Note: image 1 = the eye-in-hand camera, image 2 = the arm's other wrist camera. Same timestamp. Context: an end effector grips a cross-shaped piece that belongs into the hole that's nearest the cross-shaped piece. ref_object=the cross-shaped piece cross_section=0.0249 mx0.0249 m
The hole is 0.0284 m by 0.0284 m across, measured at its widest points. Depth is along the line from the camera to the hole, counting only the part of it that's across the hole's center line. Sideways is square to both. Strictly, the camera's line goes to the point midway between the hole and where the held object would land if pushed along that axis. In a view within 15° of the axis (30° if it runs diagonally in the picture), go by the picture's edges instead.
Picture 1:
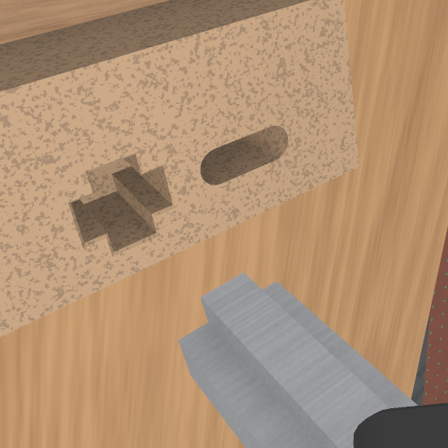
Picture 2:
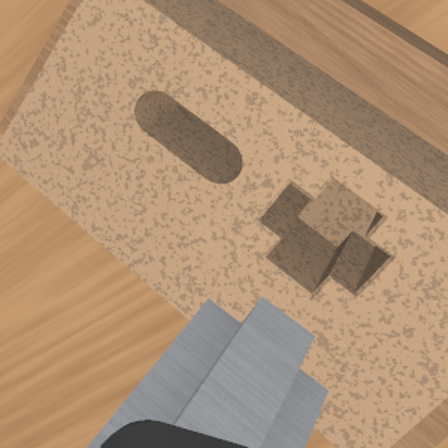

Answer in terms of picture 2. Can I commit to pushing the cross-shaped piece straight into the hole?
Not yet. Roll the cross-shaped piece 3.1° clockwise, as seen from its tail end. Then push it straight in.
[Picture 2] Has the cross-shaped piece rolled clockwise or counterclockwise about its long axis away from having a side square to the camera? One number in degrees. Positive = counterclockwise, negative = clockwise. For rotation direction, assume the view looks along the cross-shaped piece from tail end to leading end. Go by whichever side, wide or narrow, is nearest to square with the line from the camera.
-5.9
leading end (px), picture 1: (234, 327)
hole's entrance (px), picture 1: (125, 204)
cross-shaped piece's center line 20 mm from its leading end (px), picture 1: (283, 380)
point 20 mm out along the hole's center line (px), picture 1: (152, 233)
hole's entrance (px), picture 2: (321, 238)
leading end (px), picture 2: (251, 362)
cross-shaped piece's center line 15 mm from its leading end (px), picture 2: (226, 402)
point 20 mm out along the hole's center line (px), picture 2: (303, 267)
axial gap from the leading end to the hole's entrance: 67.7 mm
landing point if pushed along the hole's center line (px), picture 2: (325, 239)
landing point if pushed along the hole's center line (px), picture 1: (123, 207)
